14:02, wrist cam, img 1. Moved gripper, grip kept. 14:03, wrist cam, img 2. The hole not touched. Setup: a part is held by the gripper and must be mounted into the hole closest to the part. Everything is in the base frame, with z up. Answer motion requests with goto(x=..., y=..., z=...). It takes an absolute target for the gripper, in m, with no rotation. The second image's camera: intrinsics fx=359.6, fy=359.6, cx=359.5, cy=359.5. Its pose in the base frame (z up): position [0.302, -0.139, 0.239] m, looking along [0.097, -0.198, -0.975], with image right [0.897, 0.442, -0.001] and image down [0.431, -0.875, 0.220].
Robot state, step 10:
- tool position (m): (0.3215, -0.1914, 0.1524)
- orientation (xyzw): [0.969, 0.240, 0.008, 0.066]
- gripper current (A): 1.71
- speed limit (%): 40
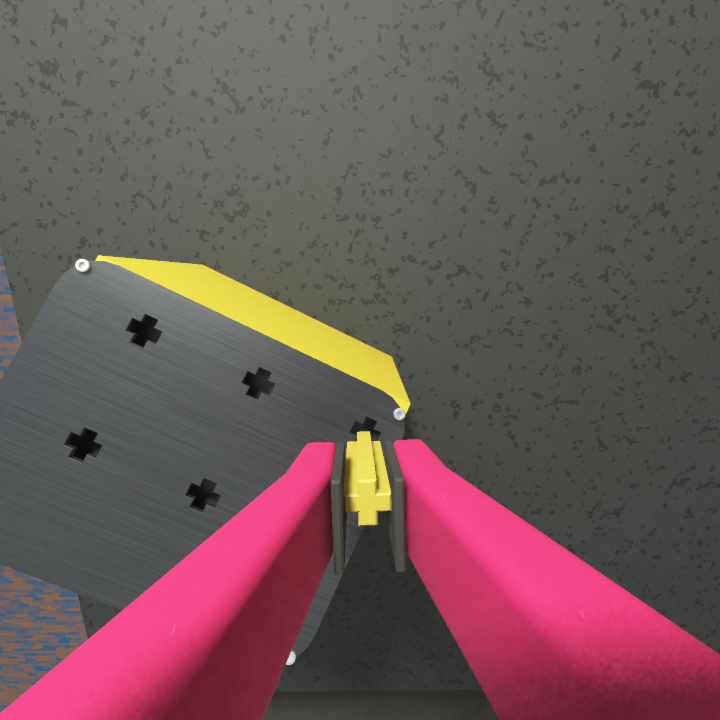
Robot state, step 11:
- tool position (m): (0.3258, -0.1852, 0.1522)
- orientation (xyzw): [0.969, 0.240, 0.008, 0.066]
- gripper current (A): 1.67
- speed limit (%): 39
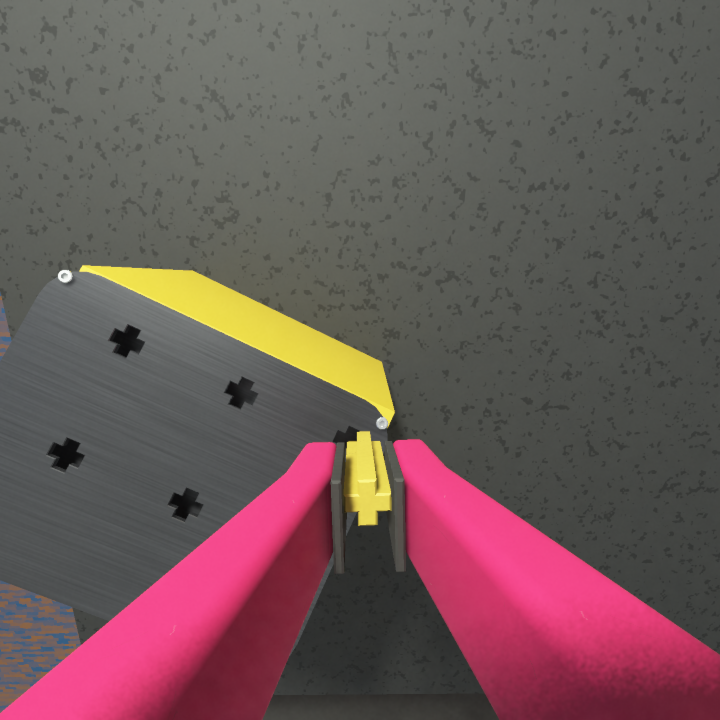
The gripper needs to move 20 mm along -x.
goto(x=0.3058, y=-0.1852, z=0.1522)
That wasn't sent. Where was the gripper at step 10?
(0.3215, -0.1914, 0.1524)
